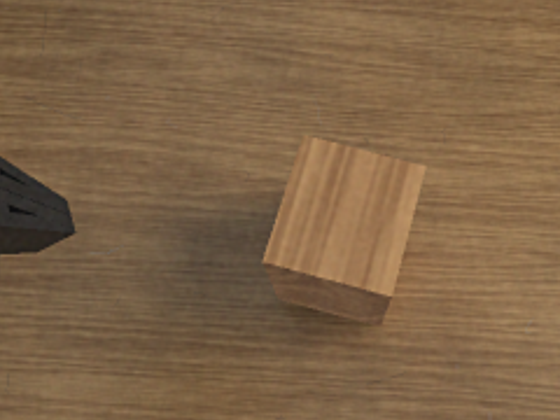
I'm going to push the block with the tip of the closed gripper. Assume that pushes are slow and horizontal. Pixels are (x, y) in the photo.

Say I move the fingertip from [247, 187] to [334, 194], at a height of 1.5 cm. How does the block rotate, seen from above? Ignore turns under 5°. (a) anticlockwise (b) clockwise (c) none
b
